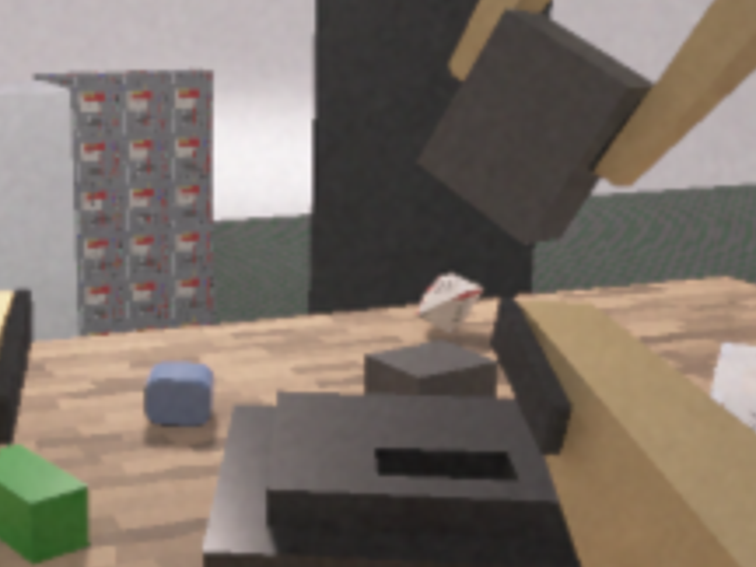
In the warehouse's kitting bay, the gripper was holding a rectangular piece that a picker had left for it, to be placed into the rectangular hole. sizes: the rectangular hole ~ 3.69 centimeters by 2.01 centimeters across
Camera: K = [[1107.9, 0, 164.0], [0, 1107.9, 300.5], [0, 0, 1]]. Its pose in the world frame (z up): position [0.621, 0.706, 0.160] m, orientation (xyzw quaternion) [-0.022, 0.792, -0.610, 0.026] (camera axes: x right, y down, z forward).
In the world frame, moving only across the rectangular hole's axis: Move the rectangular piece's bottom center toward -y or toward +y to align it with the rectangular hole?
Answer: -y

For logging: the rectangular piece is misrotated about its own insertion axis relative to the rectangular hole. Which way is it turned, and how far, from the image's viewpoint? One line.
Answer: clockwise 39 degrees

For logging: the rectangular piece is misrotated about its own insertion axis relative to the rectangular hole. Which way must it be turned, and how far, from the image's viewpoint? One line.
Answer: counterclockwise 39 degrees

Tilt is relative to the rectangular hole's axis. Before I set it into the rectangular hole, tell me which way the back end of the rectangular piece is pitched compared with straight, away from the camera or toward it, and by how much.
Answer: Toward the camera by 11°

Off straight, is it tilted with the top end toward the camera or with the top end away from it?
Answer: Top toward

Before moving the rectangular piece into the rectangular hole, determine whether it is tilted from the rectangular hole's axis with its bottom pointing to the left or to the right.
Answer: left

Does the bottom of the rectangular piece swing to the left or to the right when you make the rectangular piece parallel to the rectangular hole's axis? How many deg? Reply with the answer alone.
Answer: right, 26 deg

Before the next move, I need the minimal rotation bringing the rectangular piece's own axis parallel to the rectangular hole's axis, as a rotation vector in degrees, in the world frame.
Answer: [16, 24, 0]

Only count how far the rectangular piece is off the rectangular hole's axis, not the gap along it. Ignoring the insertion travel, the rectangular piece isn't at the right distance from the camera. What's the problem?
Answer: It's too close to the camera.

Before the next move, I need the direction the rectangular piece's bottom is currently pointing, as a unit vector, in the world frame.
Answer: [0.40, -0.27, -0.88]

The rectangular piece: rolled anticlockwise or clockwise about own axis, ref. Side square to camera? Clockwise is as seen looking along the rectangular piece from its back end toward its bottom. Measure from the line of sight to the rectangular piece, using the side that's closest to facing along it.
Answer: clockwise

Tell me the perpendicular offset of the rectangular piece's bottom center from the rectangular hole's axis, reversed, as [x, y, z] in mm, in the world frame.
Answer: [4.8, -11.5, 0.0]

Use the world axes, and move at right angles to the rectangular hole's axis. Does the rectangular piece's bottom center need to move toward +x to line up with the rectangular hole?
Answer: yes

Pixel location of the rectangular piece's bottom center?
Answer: (487, 200)

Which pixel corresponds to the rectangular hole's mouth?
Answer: (444, 463)

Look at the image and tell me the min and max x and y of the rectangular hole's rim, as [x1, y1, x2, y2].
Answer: [373, 447, 520, 481]

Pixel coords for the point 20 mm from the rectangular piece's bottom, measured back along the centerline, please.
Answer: (531, 130)

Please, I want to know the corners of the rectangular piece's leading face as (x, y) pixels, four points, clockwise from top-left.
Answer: (416, 162), (455, 160), (560, 239), (524, 244)

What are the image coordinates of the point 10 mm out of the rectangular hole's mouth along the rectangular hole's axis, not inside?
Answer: (446, 429)

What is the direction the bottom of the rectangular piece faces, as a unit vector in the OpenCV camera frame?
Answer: [-0.37, 0.78, 0.51]

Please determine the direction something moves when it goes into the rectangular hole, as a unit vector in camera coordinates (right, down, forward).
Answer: [0.01, 0.97, 0.25]

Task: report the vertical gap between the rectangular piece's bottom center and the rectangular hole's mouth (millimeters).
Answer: 75 mm

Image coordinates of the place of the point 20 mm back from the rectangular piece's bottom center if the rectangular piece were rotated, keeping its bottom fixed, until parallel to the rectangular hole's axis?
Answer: (492, 118)

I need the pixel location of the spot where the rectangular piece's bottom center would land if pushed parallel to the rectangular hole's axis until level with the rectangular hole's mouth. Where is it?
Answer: (470, 481)
